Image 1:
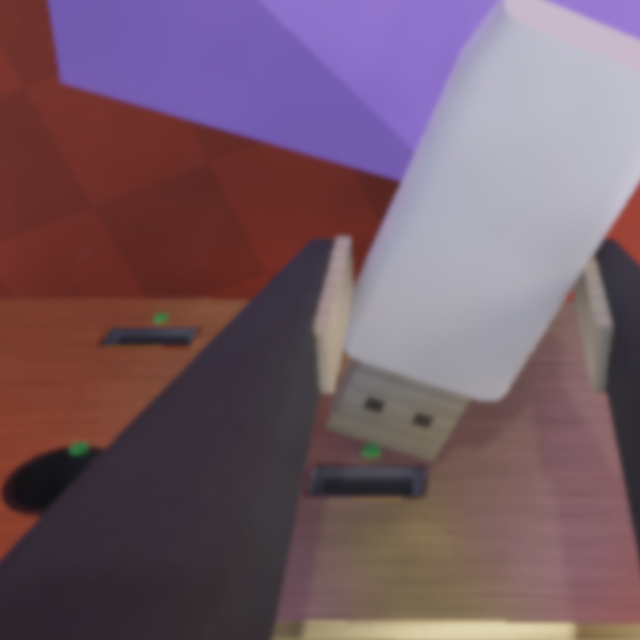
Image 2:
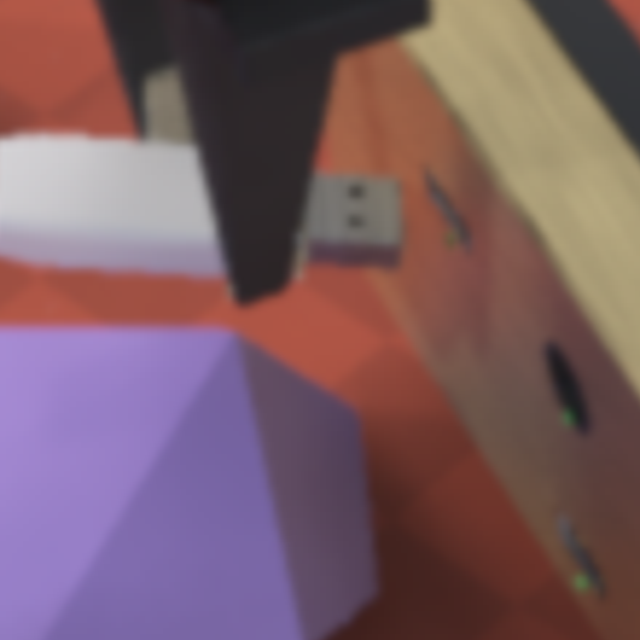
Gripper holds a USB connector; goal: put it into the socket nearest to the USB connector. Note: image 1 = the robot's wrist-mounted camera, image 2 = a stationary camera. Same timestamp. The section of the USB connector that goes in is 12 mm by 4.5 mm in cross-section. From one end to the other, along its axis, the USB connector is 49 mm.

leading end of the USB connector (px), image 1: (382, 431)
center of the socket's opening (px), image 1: (366, 481)
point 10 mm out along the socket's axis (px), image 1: (362, 402)
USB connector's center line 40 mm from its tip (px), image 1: (542, 133)
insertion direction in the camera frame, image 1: [0.00, 0.92, 0.40]
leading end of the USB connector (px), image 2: (400, 224)
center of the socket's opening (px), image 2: (447, 209)
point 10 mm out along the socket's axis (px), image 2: (372, 238)
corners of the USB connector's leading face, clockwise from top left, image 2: (401, 177), (404, 244), (399, 271), (396, 203)
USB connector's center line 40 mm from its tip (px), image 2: (70, 201)
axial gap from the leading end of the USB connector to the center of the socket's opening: 6 mm
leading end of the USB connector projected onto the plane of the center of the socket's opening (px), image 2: (442, 207)
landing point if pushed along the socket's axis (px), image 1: (383, 473)
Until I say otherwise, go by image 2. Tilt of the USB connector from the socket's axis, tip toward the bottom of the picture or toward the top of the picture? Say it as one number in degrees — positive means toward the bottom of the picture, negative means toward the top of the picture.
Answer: 25
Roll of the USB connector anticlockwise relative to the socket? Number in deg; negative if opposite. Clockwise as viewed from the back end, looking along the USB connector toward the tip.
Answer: 1
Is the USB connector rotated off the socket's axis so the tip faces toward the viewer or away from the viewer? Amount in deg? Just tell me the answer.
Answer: toward, 7°
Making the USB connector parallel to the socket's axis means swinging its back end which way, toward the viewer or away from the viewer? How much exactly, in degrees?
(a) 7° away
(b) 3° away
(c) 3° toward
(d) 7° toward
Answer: d
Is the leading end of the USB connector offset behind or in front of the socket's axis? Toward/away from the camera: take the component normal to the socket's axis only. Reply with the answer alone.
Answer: behind
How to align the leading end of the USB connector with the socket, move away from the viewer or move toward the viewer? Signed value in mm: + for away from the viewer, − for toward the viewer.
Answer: -2
